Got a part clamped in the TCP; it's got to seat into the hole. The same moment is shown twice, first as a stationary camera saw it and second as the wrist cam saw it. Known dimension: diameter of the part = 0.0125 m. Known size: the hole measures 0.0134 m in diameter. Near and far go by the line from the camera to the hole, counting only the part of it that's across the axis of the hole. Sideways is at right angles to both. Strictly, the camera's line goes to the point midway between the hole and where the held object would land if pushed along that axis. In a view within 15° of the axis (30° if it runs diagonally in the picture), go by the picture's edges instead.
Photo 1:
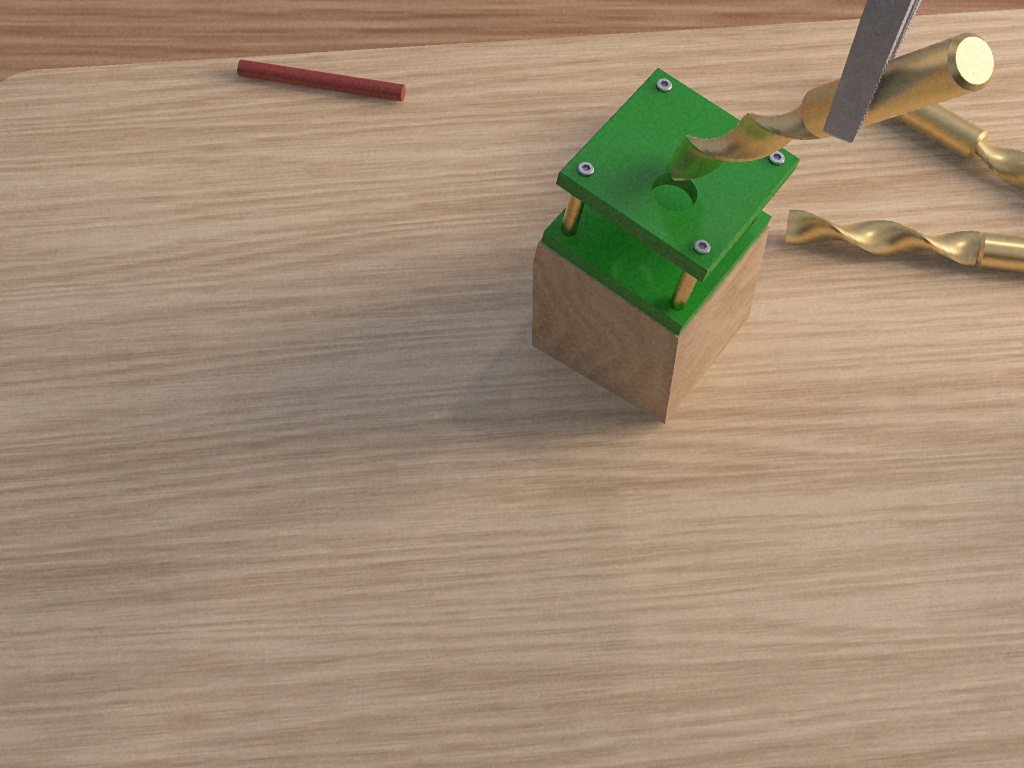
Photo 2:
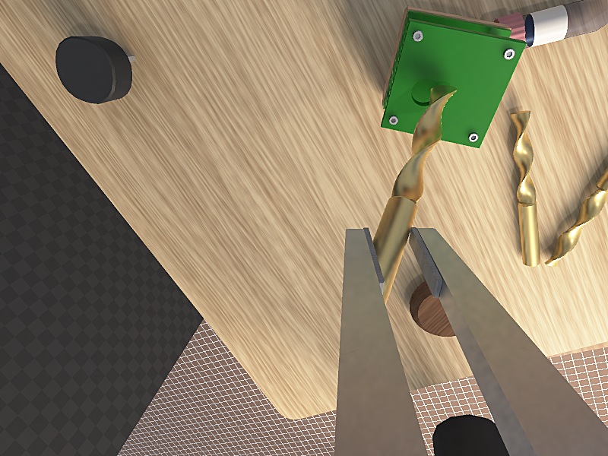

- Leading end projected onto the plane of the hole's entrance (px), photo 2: (442, 87)
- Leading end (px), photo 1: (680, 160)
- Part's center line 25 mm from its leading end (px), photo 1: (727, 144)
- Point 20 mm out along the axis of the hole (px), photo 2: (427, 105)
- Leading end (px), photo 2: (443, 90)

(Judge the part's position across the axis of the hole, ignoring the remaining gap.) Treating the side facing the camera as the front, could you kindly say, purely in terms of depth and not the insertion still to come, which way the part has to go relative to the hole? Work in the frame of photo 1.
Toward the front

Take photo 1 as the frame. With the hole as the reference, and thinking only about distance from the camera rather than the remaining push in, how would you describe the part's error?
Further from the camera than the target
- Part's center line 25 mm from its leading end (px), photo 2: (429, 128)
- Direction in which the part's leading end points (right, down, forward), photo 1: [-0.40, 0.04, 0.92]
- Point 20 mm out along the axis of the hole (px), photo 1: (690, 149)
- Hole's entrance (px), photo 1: (674, 191)
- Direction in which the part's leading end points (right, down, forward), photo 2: [0.38, -0.84, 0.39]
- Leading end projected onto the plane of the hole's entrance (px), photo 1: (677, 168)
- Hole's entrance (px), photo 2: (425, 92)

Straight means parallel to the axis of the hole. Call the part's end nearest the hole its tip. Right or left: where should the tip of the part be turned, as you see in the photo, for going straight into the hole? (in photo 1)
right

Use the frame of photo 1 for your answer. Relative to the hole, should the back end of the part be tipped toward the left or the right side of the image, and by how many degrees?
Toward the left side, 25 degrees

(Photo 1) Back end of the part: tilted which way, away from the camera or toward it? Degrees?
Toward the camera, 18°

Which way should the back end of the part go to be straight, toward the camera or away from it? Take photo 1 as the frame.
Away from the camera, by 18°.
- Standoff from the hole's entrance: 4 mm

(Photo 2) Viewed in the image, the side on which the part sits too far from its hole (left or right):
Right

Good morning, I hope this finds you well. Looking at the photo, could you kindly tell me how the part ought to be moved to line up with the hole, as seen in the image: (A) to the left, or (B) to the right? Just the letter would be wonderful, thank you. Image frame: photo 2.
A
